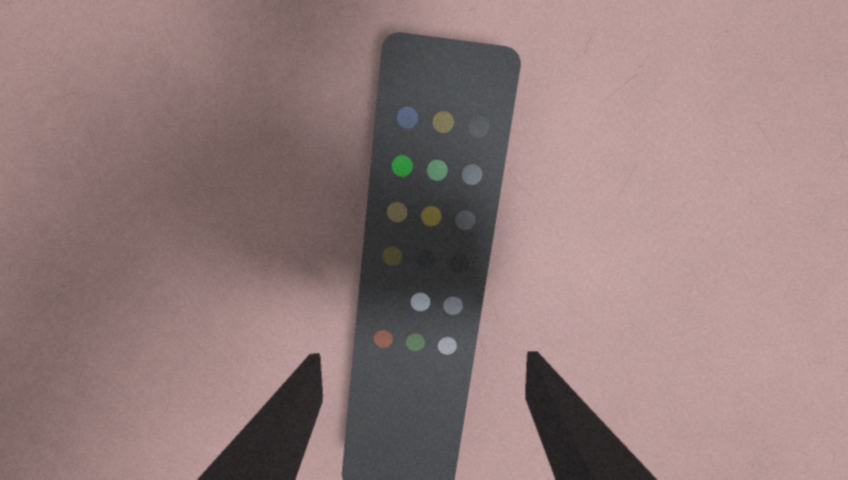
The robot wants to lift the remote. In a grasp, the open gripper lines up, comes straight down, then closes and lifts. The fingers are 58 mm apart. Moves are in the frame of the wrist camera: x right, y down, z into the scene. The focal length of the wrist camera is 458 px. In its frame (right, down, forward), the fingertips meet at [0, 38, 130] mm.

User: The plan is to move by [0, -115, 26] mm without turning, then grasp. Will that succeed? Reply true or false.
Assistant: false
